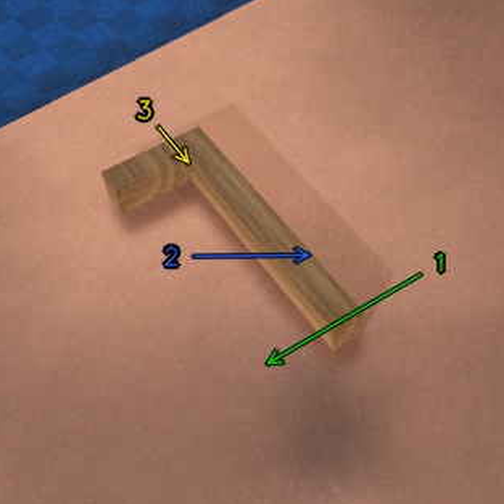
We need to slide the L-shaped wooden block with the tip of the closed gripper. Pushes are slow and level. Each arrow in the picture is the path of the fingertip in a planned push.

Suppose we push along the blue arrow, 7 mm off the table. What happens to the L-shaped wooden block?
It slides, and turns counterclockwise by about 15° (seen from above).
